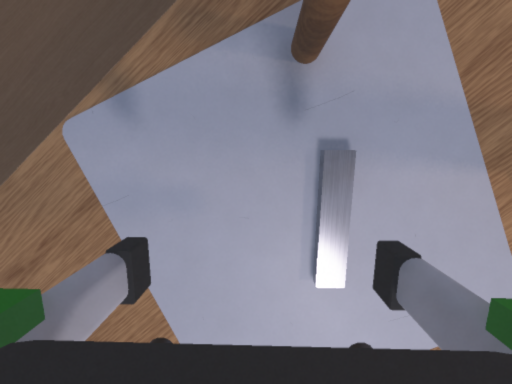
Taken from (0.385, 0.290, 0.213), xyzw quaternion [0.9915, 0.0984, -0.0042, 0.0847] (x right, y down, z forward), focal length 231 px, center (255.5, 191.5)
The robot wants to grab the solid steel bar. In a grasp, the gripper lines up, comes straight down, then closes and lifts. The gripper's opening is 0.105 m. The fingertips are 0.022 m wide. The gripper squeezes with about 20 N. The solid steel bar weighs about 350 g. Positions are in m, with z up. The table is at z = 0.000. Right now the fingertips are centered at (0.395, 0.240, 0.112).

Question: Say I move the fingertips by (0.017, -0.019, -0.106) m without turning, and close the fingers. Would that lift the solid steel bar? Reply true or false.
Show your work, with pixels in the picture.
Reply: Open fingertips: (219, 230) and (331, 232)
Their height above the table: 0.006 m
Way in: a finger hits the solid steel bar at (334, 247).
Answer: false

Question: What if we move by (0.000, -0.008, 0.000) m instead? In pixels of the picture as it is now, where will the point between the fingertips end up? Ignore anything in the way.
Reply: (257, 279)

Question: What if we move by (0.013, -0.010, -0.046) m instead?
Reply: (277, 249)
